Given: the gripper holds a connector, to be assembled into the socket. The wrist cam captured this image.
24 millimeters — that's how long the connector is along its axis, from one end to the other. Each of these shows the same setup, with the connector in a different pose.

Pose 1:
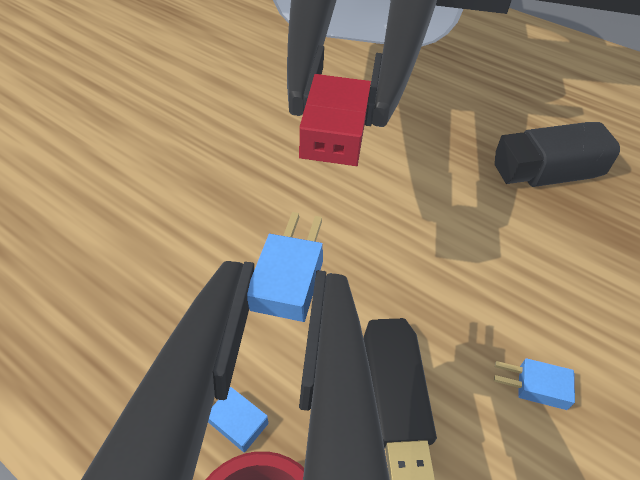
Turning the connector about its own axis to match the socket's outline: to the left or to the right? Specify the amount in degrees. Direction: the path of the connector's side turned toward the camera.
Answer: 4 degrees right

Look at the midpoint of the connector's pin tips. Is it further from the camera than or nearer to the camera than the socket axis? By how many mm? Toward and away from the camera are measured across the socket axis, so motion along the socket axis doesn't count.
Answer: 6 mm nearer

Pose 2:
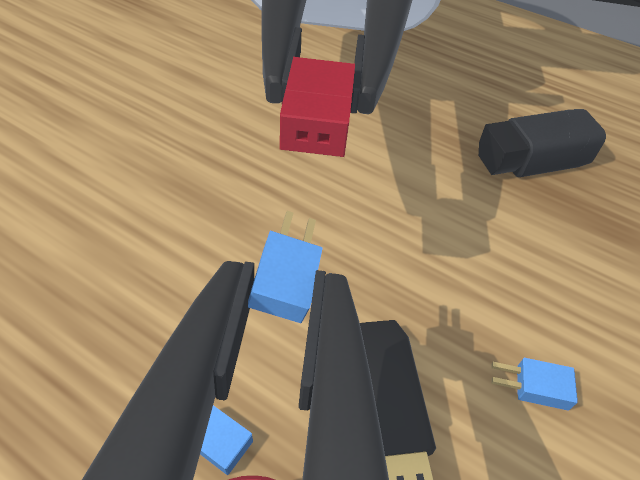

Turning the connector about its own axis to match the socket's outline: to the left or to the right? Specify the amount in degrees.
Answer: 13 degrees left

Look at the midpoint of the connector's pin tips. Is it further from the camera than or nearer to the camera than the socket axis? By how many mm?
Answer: 5 mm further

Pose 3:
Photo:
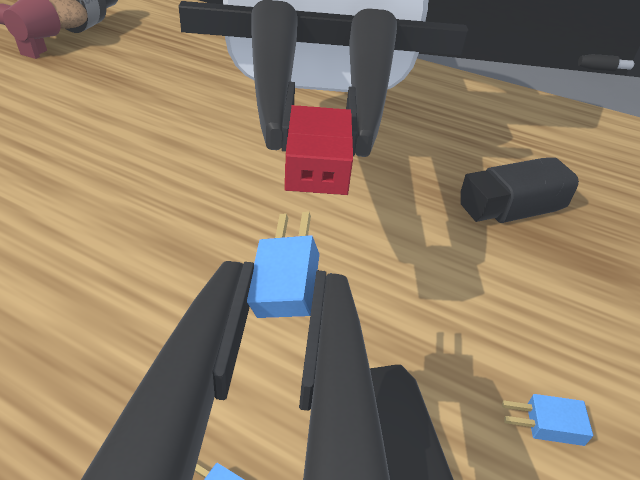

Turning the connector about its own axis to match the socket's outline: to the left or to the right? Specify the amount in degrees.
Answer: 17 degrees right

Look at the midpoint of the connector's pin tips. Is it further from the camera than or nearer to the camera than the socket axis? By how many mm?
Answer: 1 mm nearer

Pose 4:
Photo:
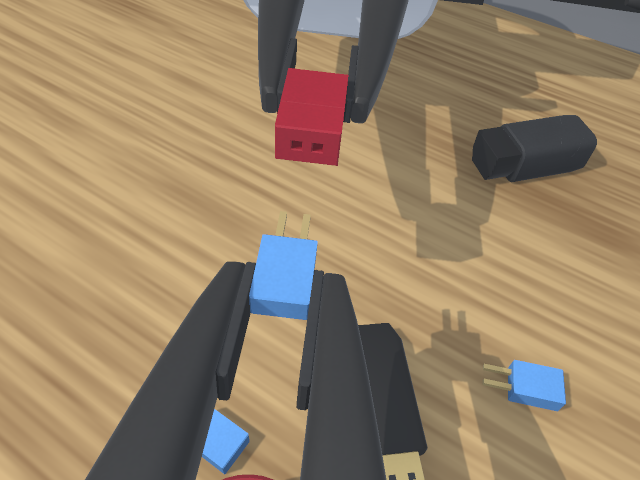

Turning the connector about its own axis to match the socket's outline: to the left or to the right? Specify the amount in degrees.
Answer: 0 degrees

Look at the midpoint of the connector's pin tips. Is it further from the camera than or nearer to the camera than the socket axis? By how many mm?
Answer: 0 mm

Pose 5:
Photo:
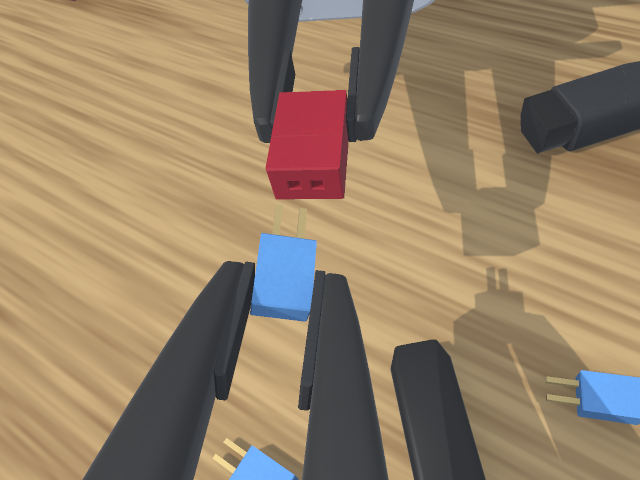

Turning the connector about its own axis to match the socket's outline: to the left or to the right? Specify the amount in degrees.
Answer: 17 degrees left

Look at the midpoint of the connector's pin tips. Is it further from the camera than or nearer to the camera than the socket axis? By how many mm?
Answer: 0 mm

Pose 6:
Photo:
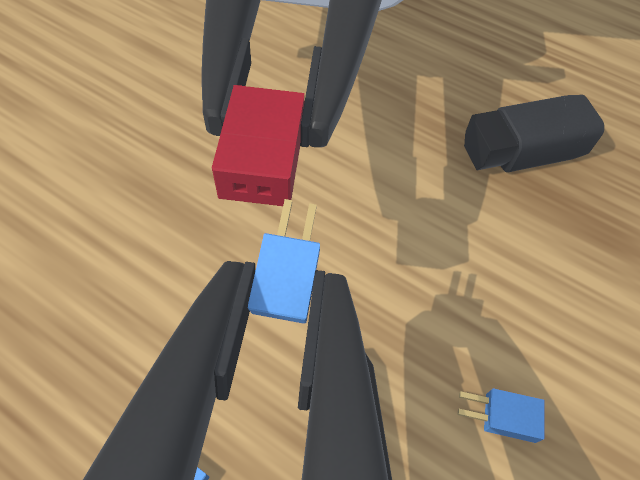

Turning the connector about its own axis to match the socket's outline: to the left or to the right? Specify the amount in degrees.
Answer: 0 degrees

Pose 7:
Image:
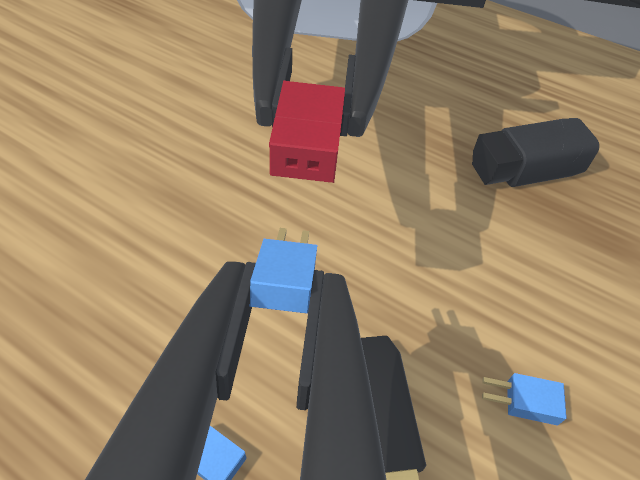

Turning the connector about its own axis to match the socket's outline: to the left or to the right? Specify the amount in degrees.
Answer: 0 degrees

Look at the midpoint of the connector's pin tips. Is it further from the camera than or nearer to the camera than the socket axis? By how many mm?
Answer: 5 mm further

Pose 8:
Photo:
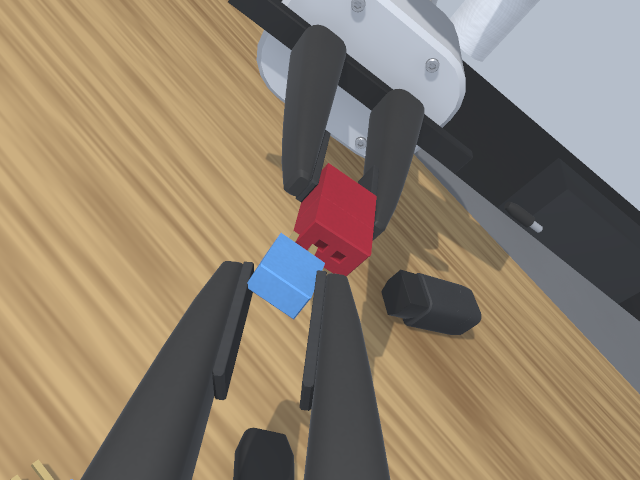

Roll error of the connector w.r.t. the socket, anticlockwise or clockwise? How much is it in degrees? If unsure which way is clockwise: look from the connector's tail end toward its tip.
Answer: 5 degrees anticlockwise

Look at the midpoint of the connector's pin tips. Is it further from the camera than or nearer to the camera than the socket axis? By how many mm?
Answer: 3 mm nearer
